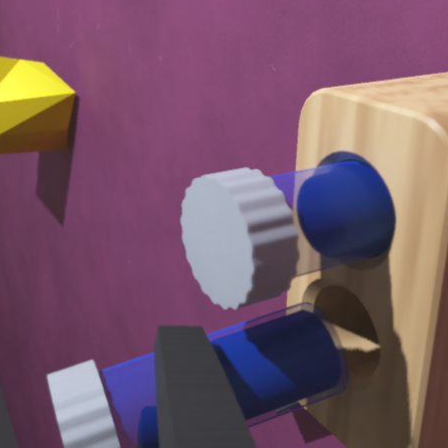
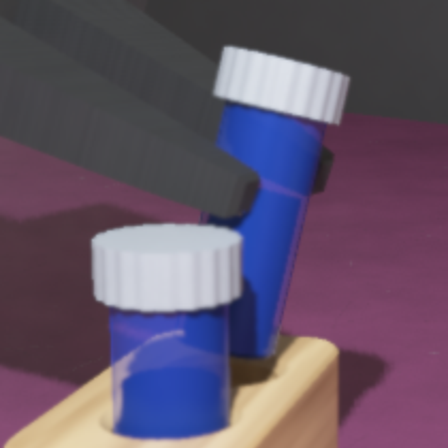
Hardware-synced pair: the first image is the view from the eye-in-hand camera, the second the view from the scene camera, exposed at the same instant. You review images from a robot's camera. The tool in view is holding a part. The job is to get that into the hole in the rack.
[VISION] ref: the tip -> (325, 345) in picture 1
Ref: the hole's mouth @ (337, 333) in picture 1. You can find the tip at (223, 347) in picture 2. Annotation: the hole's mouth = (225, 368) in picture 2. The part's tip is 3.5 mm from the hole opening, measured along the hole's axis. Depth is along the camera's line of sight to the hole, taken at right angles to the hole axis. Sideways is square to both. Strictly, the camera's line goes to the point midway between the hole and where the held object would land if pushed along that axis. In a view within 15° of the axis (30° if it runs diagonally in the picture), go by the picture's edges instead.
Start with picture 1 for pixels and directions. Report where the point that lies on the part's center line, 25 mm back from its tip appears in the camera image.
(202, 388)
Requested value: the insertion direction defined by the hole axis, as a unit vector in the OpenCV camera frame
[0.90, -0.14, 0.41]
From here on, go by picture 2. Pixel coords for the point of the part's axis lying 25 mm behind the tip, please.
(255, 208)
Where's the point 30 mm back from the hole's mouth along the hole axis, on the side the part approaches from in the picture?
(223, 199)
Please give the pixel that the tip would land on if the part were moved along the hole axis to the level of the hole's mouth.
(223, 366)
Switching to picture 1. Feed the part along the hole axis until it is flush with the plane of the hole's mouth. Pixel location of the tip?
(339, 340)
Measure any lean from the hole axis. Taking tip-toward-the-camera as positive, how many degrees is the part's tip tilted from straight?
14 degrees
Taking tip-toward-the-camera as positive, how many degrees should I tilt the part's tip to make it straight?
-14 degrees
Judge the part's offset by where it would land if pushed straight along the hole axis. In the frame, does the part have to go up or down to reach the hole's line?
It has to go up in the frame.
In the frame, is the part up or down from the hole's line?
It's down from the line in the frame.
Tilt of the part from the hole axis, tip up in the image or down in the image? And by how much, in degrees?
1° up
